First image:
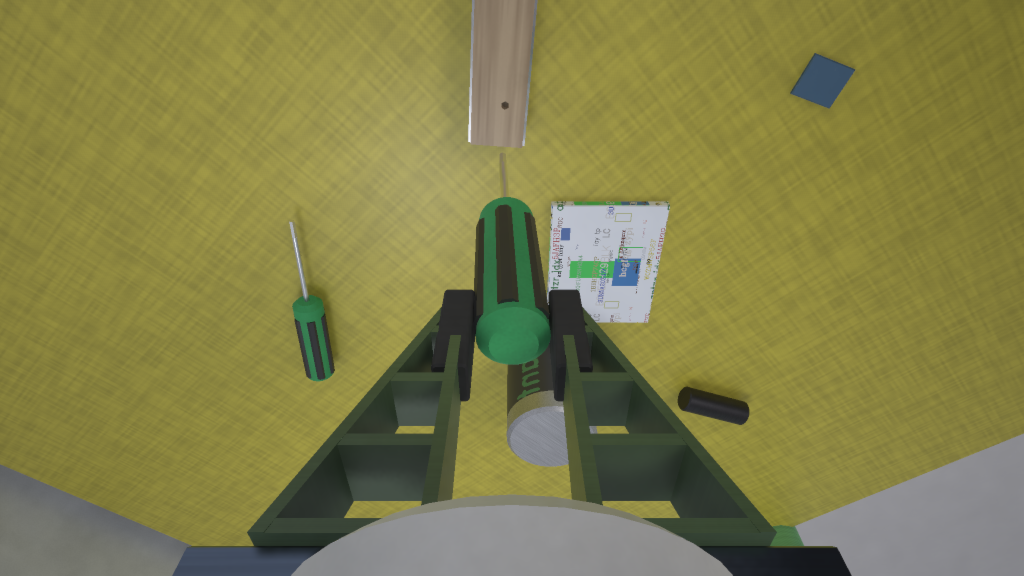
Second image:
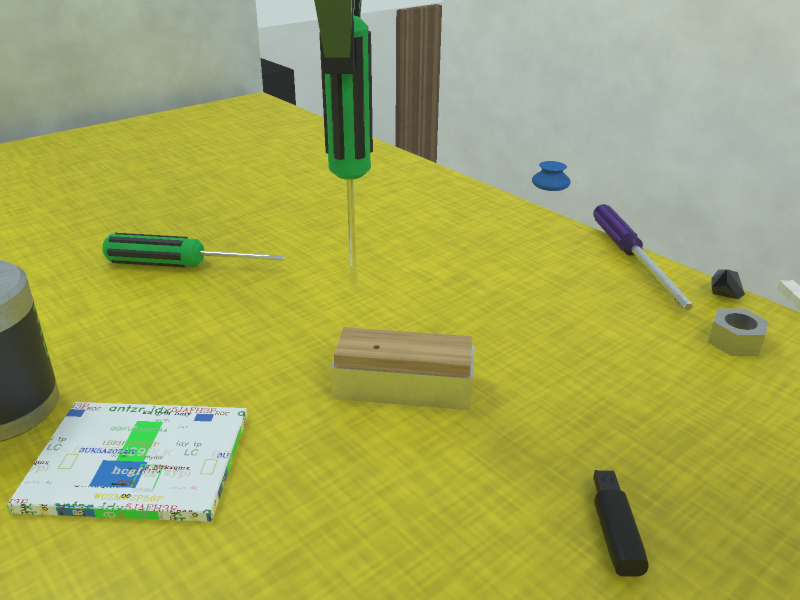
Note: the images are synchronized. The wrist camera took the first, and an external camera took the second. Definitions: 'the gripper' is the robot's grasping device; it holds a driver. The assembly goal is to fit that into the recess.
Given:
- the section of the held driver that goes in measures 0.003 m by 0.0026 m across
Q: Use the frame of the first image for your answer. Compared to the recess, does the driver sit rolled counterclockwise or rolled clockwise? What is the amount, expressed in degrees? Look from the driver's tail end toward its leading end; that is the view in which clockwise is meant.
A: Unclear from this view: somewhere between 3 degrees clockwise and 32 degrees counterclockwise. A closer look or another angle would help.
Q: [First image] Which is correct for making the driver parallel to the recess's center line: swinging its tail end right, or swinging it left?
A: Left
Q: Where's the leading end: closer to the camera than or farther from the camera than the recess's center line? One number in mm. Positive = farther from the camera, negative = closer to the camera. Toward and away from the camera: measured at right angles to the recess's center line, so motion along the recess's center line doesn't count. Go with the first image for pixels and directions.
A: 10.2
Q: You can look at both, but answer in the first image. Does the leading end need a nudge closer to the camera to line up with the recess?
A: Yes
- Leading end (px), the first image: (502, 155)
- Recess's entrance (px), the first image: (505, 105)
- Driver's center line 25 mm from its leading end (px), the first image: (504, 181)
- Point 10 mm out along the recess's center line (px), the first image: (504, 112)
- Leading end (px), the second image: (353, 283)
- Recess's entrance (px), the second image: (376, 346)
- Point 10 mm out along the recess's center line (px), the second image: (376, 329)
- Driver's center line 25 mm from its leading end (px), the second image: (352, 234)
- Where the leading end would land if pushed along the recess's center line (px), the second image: (355, 345)
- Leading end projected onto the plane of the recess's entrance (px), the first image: (503, 128)
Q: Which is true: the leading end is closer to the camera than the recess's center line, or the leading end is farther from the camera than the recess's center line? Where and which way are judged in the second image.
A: Farther
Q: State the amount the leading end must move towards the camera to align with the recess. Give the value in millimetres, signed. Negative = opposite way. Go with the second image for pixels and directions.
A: 1.7
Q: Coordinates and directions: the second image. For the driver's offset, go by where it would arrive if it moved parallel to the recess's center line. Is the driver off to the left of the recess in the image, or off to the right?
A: It's off to the left.
